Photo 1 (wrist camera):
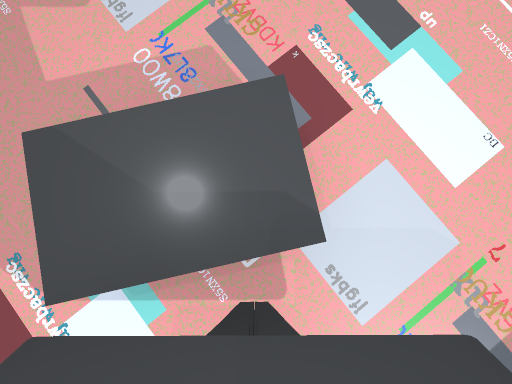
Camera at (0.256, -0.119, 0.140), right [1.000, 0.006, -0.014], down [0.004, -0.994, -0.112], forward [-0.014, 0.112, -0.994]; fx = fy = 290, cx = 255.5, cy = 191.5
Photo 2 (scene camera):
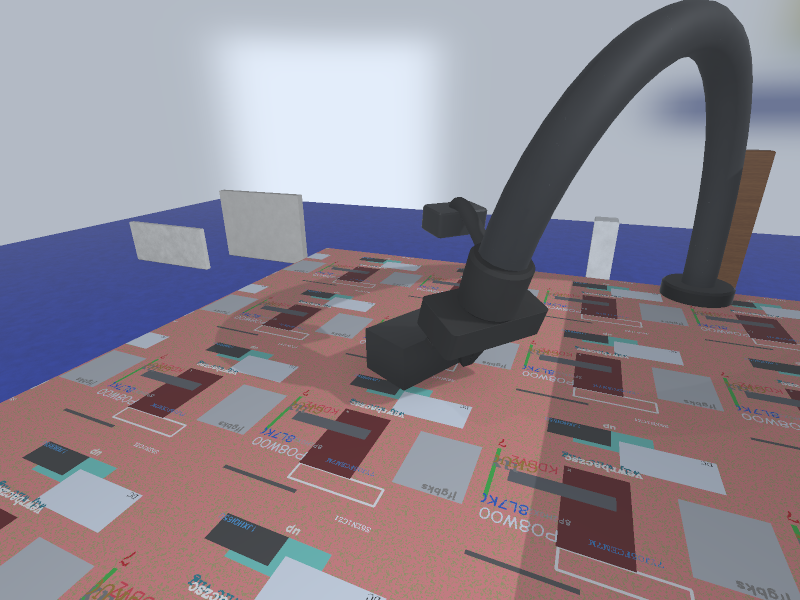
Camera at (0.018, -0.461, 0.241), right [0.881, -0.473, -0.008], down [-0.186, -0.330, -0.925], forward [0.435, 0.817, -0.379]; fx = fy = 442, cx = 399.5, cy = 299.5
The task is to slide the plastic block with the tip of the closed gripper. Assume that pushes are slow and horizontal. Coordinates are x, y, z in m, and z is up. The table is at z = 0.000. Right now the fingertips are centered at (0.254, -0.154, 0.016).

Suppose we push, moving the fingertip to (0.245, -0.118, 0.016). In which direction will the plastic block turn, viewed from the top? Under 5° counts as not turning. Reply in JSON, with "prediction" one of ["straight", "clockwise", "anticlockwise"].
{"prediction": "anticlockwise"}

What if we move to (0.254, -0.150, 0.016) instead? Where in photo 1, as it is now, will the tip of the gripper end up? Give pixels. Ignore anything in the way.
(254, 298)

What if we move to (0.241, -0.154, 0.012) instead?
(223, 305)

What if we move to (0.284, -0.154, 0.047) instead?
(350, 339)
